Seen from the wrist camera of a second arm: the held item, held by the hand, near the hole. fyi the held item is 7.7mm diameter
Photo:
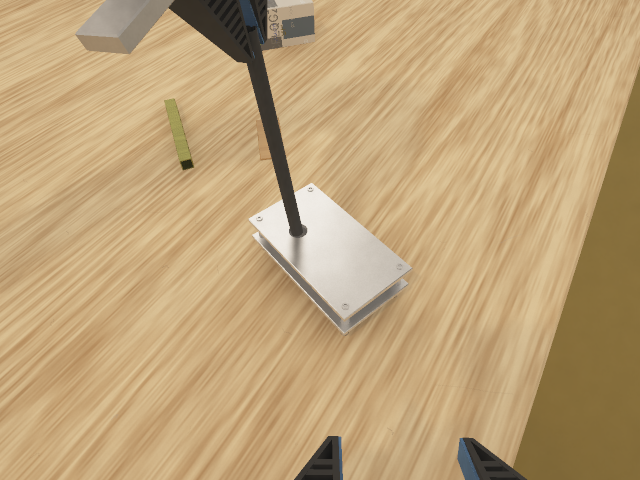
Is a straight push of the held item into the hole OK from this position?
Not yet. Swing the held item's back end 5 degrees right, pivoting on its tip. Then push it straight in.
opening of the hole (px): [298, 230]
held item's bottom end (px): [297, 231]
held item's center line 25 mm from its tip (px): [290, 203]

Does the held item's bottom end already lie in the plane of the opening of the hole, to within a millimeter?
yes
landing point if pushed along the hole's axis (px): [297, 232]
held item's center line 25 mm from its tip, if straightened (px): [294, 204]
